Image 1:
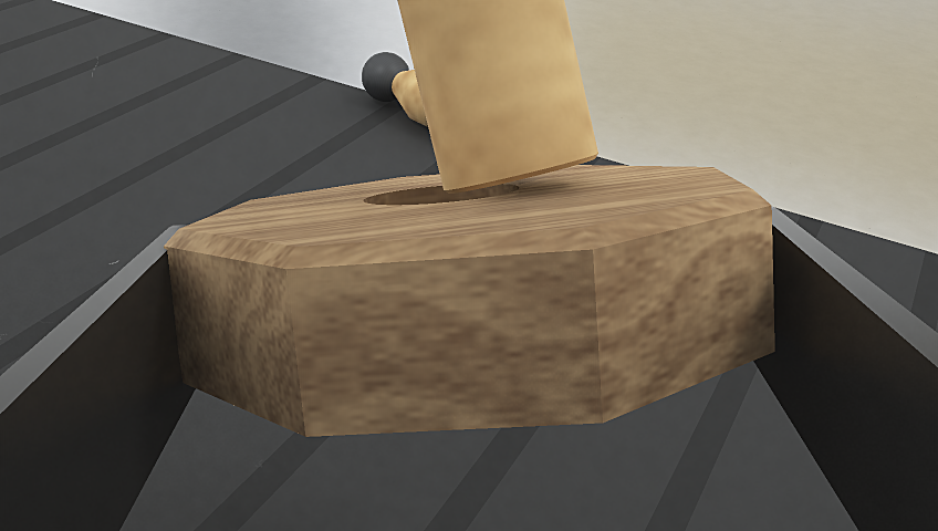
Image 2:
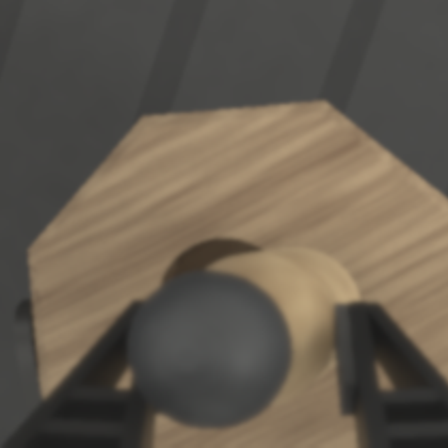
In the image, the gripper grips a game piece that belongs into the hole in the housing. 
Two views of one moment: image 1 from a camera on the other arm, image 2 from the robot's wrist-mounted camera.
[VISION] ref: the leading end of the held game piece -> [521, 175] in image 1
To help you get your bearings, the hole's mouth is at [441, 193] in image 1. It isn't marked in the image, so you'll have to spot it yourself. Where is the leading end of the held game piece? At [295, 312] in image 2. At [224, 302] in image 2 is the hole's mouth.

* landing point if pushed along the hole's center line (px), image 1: [522, 189]
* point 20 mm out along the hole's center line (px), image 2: [209, 322]
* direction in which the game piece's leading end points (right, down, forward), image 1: [0.23, 0.96, 0.12]
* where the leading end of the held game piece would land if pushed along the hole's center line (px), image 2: [295, 310]
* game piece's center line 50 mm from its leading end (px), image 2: [188, 359]

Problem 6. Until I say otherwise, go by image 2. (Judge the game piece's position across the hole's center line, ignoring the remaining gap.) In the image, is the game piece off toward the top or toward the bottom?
Bottom

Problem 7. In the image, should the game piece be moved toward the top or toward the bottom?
Top
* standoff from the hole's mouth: 1.6 mm
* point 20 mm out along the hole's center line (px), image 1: [425, 14]
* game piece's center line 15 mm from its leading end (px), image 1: [490, 42]

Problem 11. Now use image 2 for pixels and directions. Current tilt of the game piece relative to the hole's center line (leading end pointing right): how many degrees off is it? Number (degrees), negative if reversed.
+9

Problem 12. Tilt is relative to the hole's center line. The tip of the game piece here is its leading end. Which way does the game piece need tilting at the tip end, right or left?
Left

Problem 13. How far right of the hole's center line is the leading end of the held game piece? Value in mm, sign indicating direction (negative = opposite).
+9.5

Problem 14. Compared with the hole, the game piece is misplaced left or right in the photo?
Right

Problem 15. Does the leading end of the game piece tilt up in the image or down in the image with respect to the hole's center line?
down

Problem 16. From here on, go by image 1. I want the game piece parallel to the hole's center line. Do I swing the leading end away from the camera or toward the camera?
away
